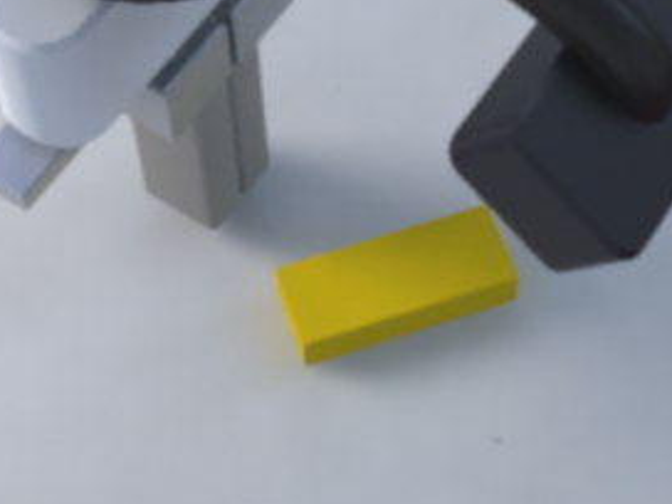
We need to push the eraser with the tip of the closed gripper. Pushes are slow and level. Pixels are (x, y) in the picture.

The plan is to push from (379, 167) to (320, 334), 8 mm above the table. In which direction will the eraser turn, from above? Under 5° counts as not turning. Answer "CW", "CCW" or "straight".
CCW
